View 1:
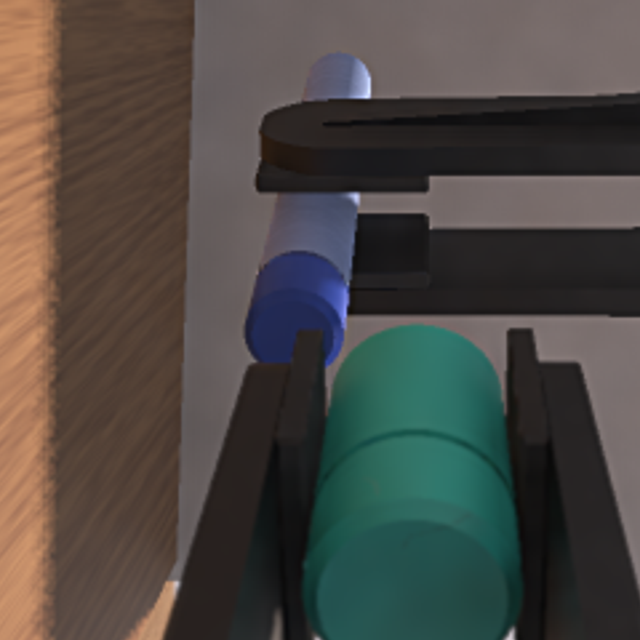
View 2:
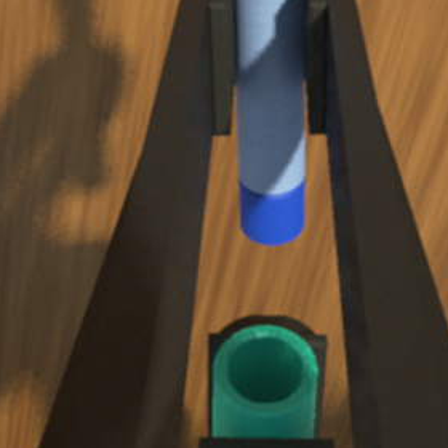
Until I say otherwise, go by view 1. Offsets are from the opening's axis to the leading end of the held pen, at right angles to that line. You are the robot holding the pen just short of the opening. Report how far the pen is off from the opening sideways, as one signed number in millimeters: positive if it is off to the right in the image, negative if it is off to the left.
-13 mm
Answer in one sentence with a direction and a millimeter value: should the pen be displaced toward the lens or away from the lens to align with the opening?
It should be displaced 2 mm toward the lens.
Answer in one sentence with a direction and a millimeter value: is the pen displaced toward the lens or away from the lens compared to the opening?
It is displaced 2 mm away from the lens.
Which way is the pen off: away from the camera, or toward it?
away
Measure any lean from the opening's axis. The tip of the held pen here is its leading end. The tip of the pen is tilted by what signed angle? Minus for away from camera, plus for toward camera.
-2°
